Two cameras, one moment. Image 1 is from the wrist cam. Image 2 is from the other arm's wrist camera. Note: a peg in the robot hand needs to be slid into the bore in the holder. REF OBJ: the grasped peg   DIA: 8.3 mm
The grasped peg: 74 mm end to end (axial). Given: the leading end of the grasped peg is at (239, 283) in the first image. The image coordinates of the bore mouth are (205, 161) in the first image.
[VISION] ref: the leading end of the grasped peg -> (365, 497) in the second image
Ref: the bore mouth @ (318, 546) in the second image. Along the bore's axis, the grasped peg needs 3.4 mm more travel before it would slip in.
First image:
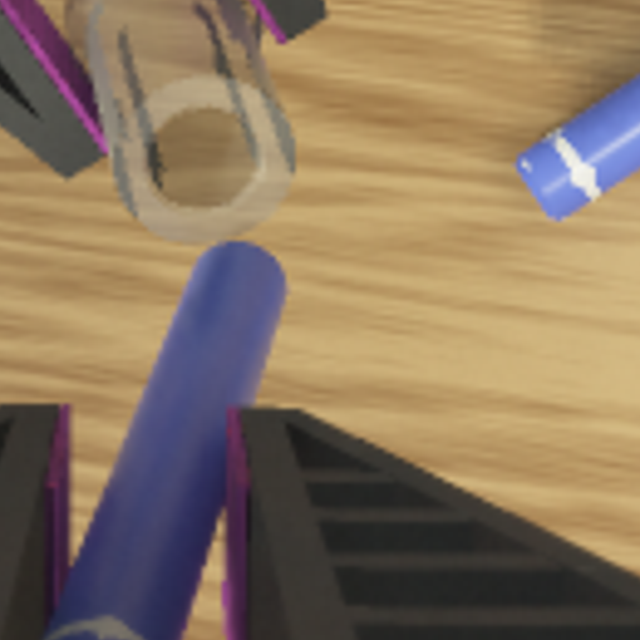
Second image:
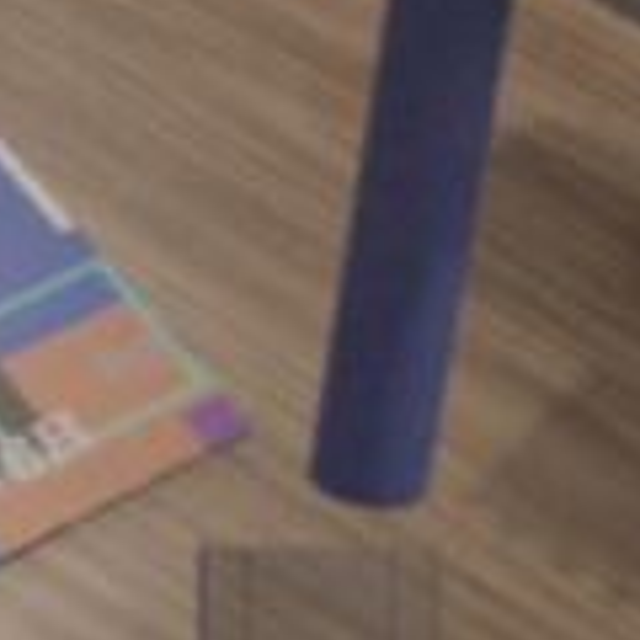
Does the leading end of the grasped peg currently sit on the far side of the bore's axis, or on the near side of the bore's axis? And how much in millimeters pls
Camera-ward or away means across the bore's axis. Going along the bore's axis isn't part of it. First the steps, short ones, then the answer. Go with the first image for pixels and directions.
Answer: The first image: leading end at (239, 283), bore at (205, 161)
The second image: leading end at (365, 497), bore at (318, 546)
Let g be the gap along the axis, d the offset away from the first image's camera, and s the offset to the right in the first image
s ≈ -0.2 mm
In the first image it looks 10.7 mm out along the axis: 0.43 g + 0.9 d = 10.7
In the second image it looks 3.3 mm out along the axis: 1.0 g = 3.3
Solving: g = 3.3 mm, d = 10.3 mm
Answer: Far side, 10.3 mm
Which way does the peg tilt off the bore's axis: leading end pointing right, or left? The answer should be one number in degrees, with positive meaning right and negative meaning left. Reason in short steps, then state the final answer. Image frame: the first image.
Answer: Leading end at (239, 283)
50 mm back along its center line: (146, 546)
If it were straight, that would be at (338, 615)
The difference has a component of 163.3 px left
At about 14.78 px/mm, that's 163.3 / 14.78 = 11.0 mm
Its back end leans asin(11.0 / 50) = 13° that way, so its leading end points right
Answer: 13
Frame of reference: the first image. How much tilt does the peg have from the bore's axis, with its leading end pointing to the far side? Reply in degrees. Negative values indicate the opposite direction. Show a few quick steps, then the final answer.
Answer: Leading end at (239, 283)
50 mm back along its center line: (146, 546)
If it were straight, that would be at (338, 615)
The difference has a component of 103.6 px to the near side
At about 12.18 px/mm, that's 103.6 / 12.18 = 8.5 mm
Its back end leans asin(8.5 / 50) = 10° that way, so its leading end points to the far side
Answer: 10
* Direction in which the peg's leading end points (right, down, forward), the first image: [0.14, -0.41, 0.90]
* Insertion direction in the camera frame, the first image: [-0.12, -0.51, 0.85]
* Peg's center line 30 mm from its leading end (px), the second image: (439, 59)
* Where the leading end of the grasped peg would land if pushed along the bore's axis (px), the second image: (365, 546)
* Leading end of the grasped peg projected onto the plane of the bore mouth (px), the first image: (234, 265)
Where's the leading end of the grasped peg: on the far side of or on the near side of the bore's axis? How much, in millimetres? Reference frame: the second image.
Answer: Far side, 9.8 mm
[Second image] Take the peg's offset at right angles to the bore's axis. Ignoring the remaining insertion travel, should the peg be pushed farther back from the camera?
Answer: No.
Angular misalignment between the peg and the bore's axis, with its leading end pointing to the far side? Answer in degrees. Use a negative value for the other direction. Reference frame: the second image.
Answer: 13
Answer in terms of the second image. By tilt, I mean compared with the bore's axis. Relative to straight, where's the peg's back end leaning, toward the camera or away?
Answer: It's leaning toward the camera.
